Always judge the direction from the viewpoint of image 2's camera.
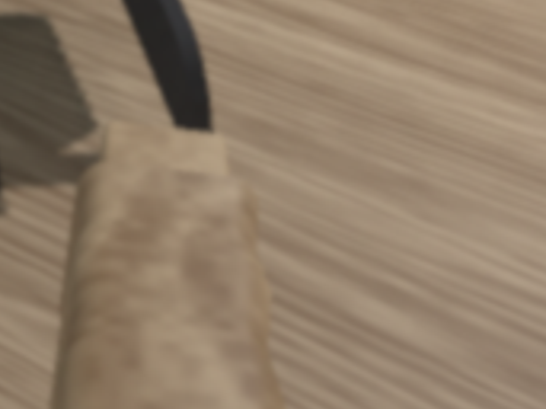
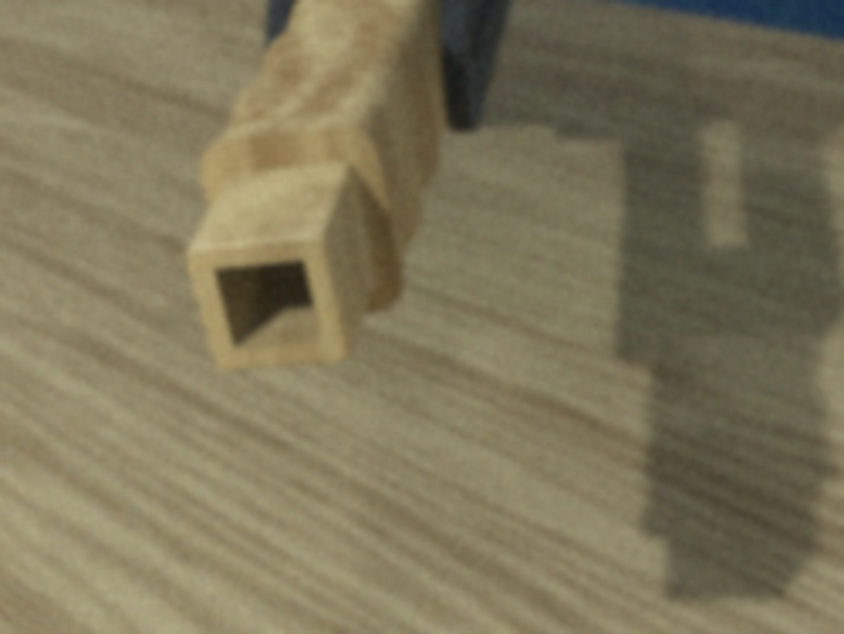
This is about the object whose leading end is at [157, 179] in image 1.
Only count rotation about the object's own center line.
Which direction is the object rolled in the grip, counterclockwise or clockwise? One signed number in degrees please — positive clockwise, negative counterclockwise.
-6.5

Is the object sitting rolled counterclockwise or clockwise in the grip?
counterclockwise
